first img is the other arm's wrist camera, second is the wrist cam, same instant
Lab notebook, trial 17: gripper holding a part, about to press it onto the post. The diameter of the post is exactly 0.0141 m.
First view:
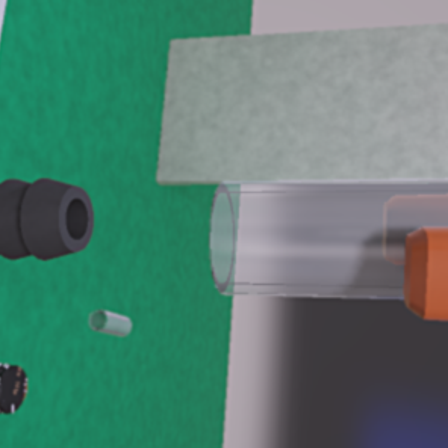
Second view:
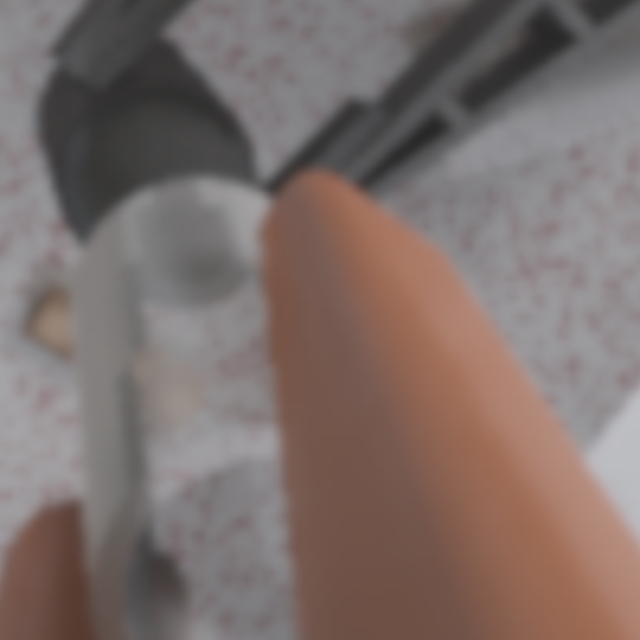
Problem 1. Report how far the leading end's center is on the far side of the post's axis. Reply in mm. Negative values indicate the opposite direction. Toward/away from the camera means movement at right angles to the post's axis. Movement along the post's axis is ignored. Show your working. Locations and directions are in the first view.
The first view: leading end at [223, 237], post at [77, 219]
The second view: leading end at [197, 302], post at [190, 242]
Let g be the gap along the axis, d the offset away from the first view's camera, and s the offset downward in the first view
s ≈ 3.0 mm
In the first view it looks 22.0 mm out along the axis: 0.86 g + 0.52 d - 0.01 s = 22.0
In the second view it looks -1.5 mm across the axis (right is positive): -0.97 d - 0.25 s = -1.5
Solving: g = 25.1 mm, d = 0.8 mm
Answer: 0.8
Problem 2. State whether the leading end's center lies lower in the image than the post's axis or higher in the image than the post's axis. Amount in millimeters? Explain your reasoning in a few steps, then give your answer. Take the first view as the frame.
Leading end at [223, 237], post at [77, 219]
Gap along the axis ≈ 25.2 mm
Pushed straight on, it lands at [79, 236]
Its miss has a component of 17.7 px toward the bottom of the picture
Scale that way ≈ 5.95 px/mm
Offset = 17.7 / 5.95 = 3.0 mm
Answer: 3.0 mm lower
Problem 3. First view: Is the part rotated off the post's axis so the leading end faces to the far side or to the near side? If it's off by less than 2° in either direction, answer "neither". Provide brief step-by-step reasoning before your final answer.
If it were straight, the part would be seen about 73° from end-on
It's seen about 77° from end-on
Its tail end leans 77 - 73 = 4° to the far side, so its leading end points to the near side
Answer: Near side
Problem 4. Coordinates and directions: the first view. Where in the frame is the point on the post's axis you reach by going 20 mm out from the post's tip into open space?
[189, 218]
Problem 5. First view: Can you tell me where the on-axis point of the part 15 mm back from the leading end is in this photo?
[319, 238]
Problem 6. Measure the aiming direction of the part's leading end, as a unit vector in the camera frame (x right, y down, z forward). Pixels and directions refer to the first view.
[-0.98, 0.00, 0.20]
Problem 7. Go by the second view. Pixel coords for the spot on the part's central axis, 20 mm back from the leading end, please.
[221, 398]
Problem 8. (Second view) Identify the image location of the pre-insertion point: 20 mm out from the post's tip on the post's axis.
[224, 305]
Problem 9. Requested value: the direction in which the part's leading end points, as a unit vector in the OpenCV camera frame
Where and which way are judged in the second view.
[-0.07, -0.20, 0.98]
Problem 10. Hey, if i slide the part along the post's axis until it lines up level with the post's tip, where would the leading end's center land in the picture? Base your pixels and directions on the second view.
[158, 223]
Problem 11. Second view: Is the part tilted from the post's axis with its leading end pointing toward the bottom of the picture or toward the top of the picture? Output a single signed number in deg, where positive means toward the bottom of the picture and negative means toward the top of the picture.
-3
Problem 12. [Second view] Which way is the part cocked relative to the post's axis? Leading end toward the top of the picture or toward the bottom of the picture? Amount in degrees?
3° up
